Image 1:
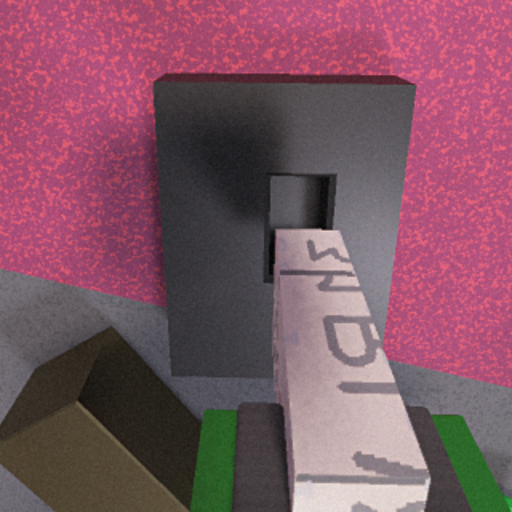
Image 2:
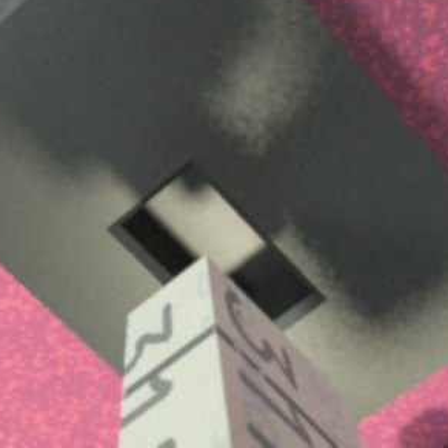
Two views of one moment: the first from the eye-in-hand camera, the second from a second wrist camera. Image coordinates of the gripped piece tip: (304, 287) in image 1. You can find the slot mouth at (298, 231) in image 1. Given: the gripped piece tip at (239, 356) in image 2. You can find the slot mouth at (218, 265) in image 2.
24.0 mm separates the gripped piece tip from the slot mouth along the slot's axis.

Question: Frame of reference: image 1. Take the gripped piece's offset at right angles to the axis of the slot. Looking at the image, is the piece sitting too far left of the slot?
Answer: Yes
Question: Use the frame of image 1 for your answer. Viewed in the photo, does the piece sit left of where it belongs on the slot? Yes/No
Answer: Yes
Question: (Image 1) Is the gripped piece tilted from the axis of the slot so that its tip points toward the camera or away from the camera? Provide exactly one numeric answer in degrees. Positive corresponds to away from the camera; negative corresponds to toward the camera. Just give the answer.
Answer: 0
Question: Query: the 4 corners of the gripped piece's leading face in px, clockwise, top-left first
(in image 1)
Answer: (275, 228), (339, 230), (329, 340), (272, 339)
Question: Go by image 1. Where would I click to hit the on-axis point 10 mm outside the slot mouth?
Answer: (302, 251)
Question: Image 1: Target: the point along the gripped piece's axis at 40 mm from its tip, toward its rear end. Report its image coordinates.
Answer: (338, 492)
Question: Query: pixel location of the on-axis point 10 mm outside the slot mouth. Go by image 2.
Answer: (224, 300)
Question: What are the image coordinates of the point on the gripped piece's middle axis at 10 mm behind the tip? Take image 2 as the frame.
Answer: (248, 412)
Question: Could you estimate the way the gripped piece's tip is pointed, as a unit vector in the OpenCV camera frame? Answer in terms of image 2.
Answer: [0.02, -0.28, 0.96]
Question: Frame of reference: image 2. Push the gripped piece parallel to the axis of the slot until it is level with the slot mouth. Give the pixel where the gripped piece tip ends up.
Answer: (222, 261)
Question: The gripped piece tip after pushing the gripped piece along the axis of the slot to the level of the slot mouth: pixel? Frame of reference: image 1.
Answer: (294, 231)
